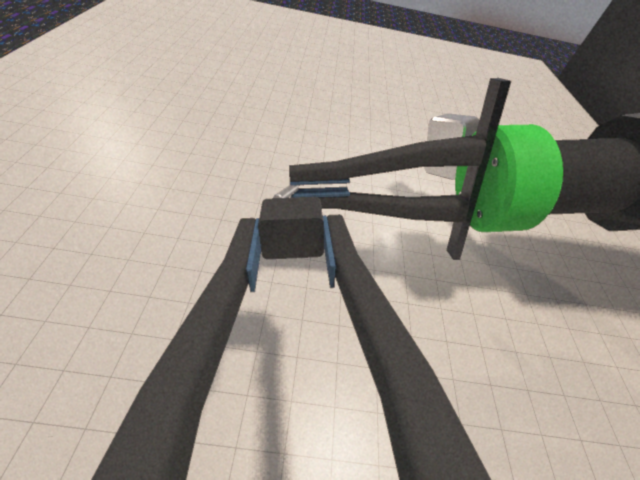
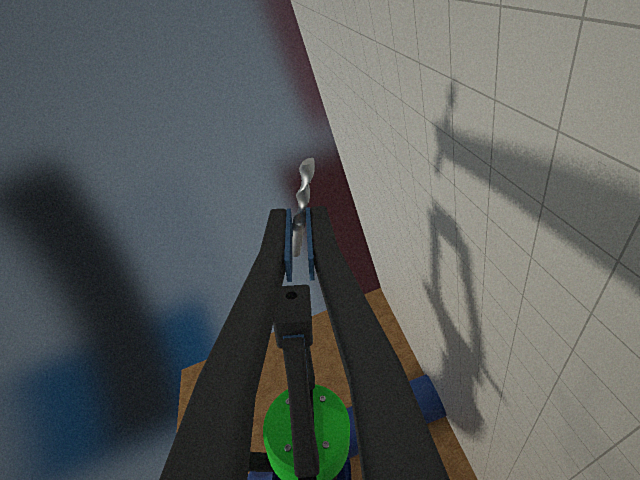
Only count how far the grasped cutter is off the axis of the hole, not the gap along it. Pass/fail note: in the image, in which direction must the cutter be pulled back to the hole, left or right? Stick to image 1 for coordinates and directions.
Right
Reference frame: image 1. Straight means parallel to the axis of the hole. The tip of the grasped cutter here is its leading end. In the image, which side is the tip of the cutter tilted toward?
Left
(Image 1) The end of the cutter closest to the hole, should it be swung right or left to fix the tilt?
It should be swung right.
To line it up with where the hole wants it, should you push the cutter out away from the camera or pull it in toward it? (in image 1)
Pull in
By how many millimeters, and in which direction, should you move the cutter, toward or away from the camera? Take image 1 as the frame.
4 mm toward the camera
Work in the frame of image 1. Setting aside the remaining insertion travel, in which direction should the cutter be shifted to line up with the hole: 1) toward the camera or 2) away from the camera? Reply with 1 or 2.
1
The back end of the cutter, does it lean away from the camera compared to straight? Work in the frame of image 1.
Yes
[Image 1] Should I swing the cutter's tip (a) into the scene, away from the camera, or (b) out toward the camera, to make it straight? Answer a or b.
a
